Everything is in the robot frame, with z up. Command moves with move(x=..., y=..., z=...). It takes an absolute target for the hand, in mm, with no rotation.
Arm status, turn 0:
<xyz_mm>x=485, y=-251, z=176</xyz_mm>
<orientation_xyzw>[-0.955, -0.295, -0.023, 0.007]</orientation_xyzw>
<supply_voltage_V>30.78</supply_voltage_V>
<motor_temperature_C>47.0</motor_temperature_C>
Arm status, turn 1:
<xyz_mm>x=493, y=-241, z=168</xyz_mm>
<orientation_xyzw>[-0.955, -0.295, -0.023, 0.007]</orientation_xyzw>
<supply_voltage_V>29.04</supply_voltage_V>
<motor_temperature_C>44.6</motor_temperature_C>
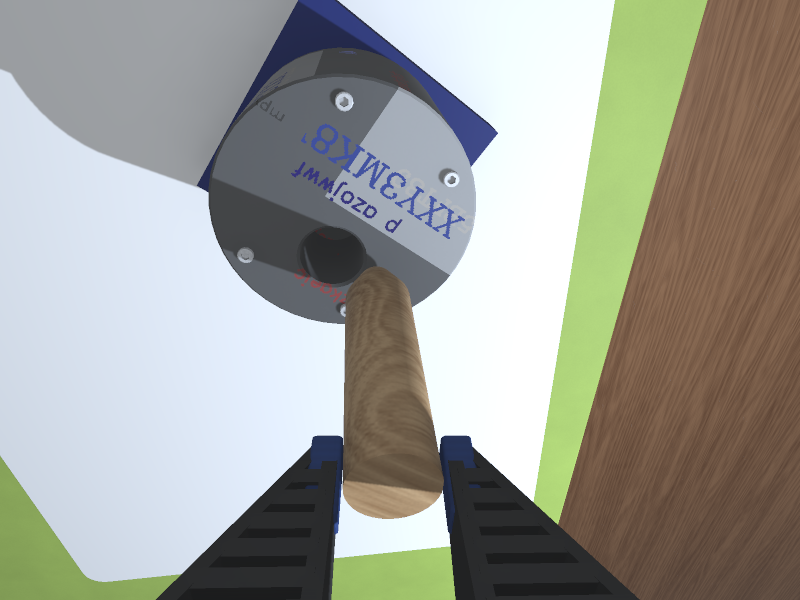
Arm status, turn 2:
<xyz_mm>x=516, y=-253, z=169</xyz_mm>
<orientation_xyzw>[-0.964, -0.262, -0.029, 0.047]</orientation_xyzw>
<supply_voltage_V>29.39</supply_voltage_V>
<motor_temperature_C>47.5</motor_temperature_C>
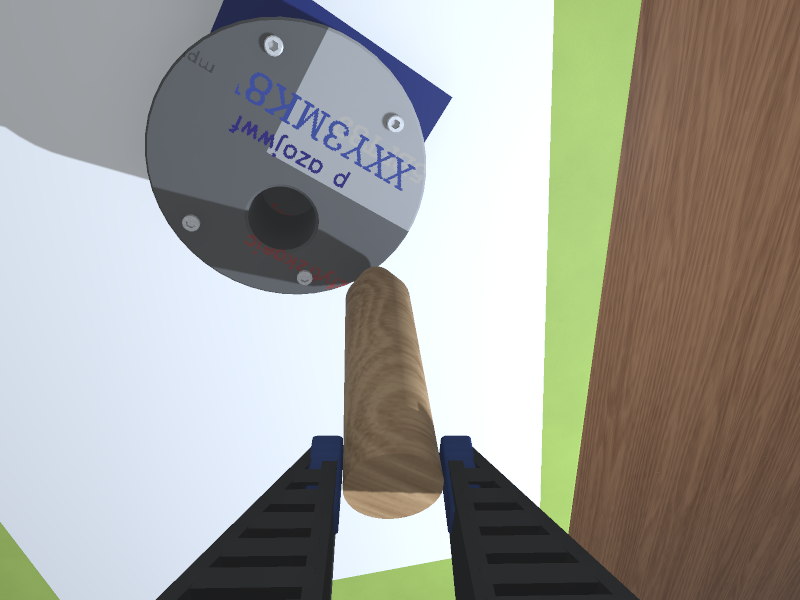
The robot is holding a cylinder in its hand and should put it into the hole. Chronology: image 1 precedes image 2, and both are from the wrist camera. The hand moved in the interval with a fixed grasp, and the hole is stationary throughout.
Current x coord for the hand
516
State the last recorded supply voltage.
29.39 V
